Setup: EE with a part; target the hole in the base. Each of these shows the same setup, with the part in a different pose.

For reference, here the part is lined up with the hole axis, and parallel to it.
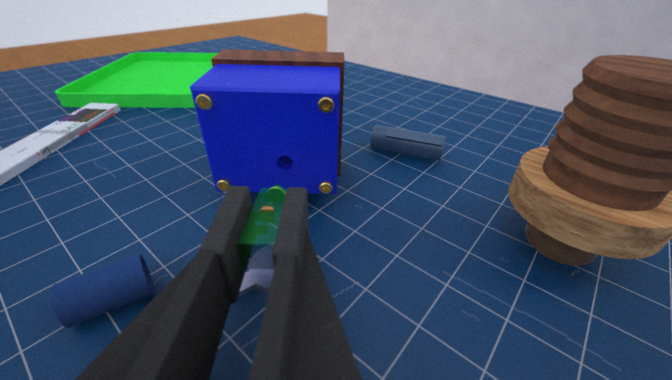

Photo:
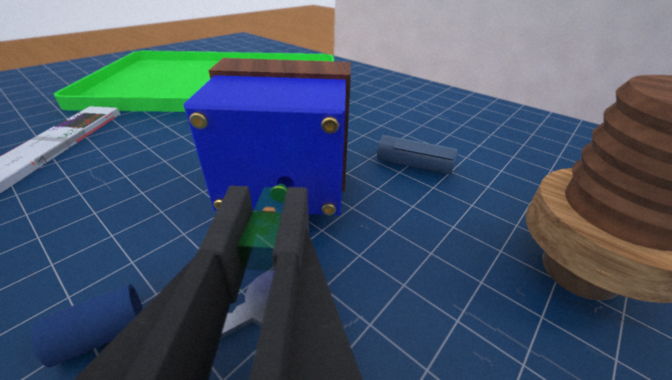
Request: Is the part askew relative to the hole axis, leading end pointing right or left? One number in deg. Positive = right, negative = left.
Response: 1.0

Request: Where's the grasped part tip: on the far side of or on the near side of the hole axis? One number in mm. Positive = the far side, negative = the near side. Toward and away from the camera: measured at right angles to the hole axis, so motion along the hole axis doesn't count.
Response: -3.0
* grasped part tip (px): [281, 187]
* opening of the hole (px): [285, 183]

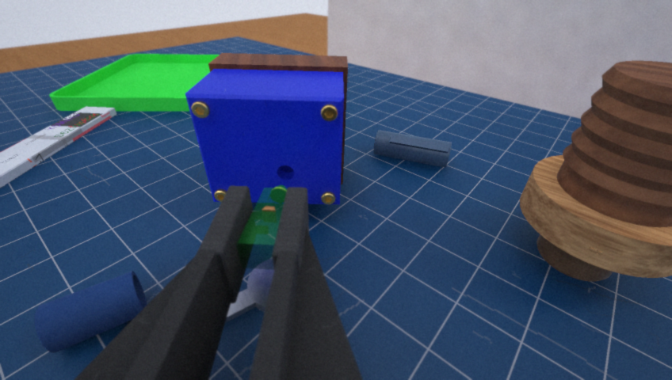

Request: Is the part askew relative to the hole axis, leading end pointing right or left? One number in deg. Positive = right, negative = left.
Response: 2.4

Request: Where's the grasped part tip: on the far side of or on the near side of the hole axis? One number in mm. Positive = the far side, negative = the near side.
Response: 0.0
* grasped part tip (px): [281, 188]
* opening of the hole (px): [285, 172]
